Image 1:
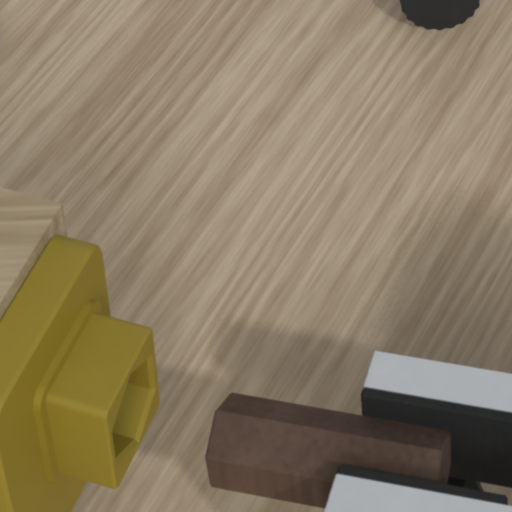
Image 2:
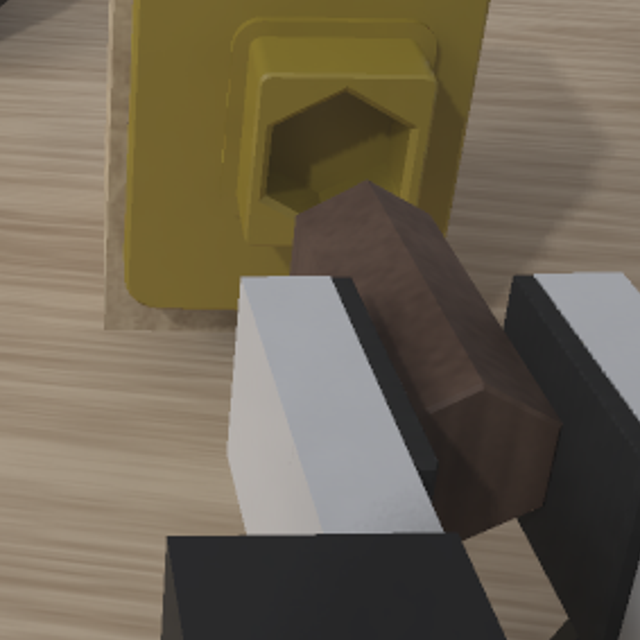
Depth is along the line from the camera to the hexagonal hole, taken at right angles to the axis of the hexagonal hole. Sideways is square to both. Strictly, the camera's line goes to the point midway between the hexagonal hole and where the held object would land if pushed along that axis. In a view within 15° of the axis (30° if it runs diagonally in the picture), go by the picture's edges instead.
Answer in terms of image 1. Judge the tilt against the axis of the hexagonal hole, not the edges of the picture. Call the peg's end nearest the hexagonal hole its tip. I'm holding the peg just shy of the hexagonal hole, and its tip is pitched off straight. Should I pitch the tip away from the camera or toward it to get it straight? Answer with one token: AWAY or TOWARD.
TOWARD
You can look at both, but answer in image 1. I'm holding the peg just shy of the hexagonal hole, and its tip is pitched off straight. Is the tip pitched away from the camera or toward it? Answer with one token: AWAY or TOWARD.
AWAY
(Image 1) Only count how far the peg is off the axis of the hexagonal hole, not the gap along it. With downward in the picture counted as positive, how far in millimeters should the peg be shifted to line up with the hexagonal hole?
-0.9 mm
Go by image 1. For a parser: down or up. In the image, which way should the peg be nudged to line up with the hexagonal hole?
up
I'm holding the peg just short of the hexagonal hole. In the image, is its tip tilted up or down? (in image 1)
Down
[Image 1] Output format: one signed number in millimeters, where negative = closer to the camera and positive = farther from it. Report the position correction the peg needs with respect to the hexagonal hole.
-1.4
